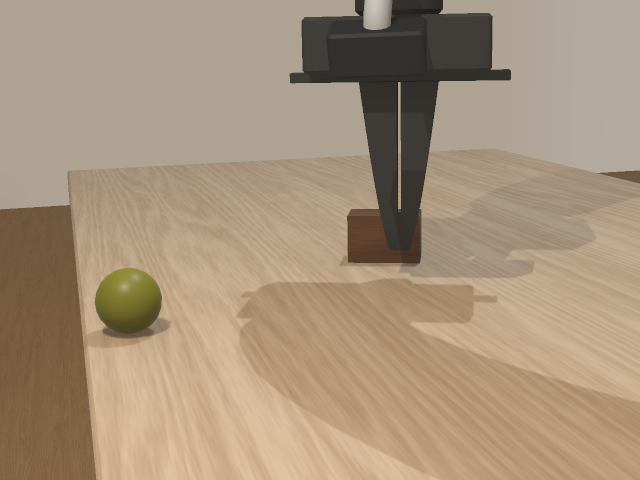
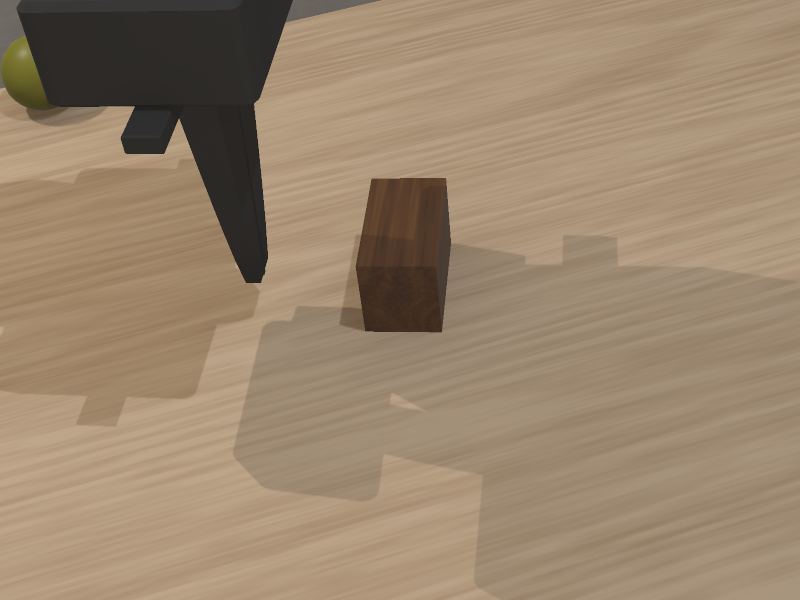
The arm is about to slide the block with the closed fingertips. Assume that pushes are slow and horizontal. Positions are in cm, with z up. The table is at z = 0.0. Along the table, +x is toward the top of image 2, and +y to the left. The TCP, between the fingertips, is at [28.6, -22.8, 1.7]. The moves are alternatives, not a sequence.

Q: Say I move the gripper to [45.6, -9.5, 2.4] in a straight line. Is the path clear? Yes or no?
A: No

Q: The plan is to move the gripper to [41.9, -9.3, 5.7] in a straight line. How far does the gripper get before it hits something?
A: All the way

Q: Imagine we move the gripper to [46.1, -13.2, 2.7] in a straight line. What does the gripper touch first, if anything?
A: Nothing

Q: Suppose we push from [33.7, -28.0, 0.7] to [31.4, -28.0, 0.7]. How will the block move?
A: It slides along with almost no turn.

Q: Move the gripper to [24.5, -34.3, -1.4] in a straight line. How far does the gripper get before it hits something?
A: About 3.7 cm

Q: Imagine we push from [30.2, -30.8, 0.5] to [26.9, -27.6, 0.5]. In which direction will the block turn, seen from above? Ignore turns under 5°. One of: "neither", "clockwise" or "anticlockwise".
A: clockwise

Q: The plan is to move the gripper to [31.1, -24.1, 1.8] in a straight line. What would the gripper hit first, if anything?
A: Nothing

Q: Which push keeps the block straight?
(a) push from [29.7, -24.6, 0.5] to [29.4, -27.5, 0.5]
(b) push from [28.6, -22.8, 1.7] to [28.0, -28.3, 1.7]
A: (a)

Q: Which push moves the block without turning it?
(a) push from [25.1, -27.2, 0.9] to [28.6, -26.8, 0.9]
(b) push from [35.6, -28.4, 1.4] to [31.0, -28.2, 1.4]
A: (b)
